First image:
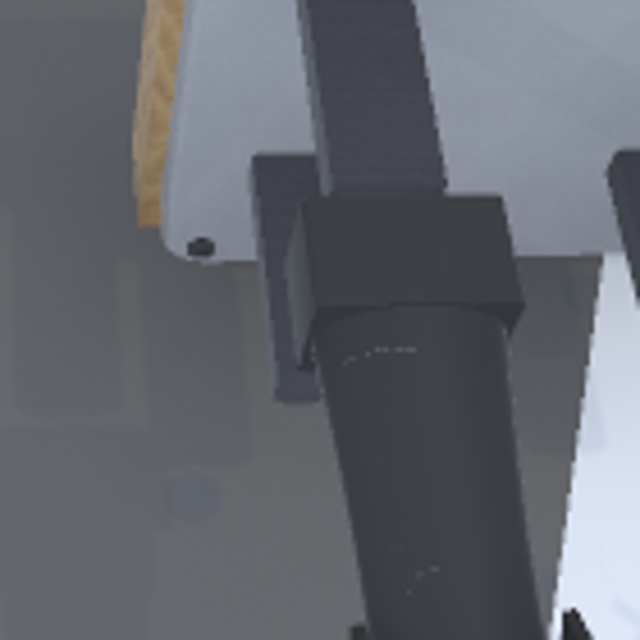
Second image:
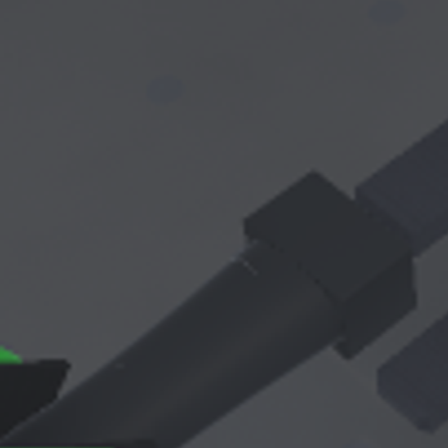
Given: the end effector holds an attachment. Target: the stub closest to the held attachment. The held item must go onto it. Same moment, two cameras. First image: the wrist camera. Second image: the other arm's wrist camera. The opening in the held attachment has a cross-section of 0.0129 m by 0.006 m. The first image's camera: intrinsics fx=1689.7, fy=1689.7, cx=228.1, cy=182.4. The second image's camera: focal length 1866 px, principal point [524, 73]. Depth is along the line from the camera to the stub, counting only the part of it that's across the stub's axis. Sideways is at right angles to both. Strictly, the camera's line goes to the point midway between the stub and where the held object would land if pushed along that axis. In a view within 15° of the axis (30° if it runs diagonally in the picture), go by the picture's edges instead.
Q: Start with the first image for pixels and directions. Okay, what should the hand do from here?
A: It's lined up and straight, so guide it straight on.
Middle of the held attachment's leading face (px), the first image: [391, 229]
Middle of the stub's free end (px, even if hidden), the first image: [387, 209]
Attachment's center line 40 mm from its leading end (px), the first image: [453, 617]
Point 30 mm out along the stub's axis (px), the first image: [431, 485]
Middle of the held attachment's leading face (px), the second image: [365, 237]
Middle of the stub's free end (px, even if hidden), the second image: [378, 227]
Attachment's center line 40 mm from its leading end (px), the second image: [128, 416]
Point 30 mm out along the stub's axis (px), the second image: [205, 357]
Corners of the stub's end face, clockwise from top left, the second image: [354, 203], [401, 240], [402, 252], [356, 215]
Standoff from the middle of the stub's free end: 2.4 mm
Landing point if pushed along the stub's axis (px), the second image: [378, 227]
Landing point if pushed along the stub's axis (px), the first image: [388, 209]
